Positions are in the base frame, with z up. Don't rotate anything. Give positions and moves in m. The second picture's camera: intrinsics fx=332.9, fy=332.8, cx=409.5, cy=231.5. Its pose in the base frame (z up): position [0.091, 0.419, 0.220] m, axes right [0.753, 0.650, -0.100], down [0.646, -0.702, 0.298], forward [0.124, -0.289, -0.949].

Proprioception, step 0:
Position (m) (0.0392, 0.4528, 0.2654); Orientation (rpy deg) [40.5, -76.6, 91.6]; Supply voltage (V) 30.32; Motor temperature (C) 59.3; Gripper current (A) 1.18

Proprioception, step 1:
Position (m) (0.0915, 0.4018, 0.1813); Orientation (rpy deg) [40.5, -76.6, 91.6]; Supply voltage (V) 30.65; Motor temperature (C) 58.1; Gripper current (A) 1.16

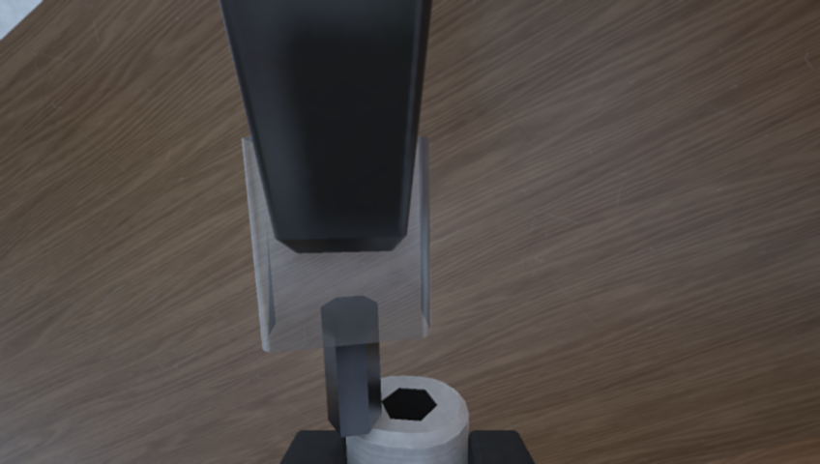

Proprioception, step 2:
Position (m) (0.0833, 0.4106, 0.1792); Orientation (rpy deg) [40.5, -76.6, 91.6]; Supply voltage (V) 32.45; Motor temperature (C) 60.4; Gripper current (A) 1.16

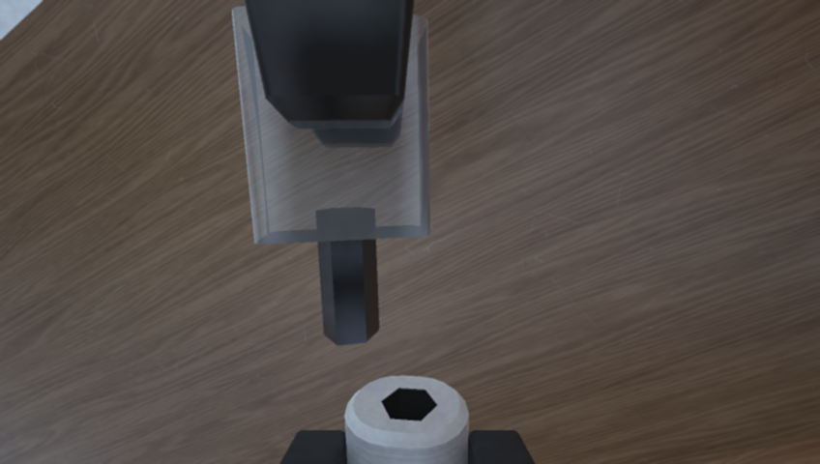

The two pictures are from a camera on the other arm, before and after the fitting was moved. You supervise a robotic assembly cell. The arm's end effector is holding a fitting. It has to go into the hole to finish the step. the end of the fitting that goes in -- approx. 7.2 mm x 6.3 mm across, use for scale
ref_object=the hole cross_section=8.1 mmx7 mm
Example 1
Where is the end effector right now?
(0.0833, 0.4106, 0.1792)
